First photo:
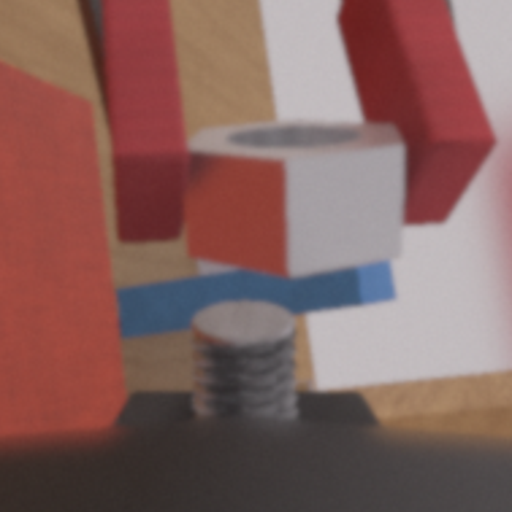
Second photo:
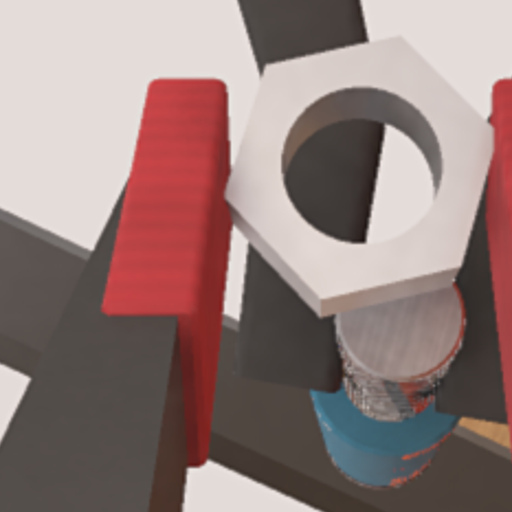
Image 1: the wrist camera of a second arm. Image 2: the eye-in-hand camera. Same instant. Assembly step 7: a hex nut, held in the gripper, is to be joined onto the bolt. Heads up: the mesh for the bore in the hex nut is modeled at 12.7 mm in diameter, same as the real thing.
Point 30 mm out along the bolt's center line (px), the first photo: [238, 41]
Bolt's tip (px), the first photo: [243, 318]
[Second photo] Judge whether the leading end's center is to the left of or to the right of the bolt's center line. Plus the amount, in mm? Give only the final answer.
3.8 mm left
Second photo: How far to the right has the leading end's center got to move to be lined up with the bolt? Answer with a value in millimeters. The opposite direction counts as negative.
3.8
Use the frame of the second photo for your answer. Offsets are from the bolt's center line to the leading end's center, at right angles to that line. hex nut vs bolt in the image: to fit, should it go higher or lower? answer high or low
low
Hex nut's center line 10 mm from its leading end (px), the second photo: [361, 165]
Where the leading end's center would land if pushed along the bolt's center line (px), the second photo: [358, 217]
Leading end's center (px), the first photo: [295, 240]
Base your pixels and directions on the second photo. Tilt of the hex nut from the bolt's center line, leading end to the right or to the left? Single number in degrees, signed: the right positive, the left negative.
-2
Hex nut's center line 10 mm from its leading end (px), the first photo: [293, 138]
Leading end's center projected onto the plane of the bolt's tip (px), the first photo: [295, 349]
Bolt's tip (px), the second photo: [400, 315]
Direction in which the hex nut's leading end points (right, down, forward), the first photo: [0.04, 0.96, 0.27]
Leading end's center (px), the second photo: [358, 191]
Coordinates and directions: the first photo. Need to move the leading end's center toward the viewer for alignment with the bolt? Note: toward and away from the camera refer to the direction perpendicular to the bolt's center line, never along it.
No
